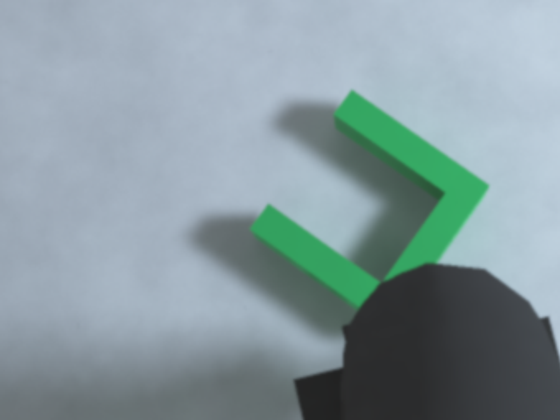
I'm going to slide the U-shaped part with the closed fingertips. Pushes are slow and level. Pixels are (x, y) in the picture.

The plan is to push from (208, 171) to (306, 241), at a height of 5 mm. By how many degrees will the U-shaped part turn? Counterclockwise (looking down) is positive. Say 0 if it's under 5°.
16
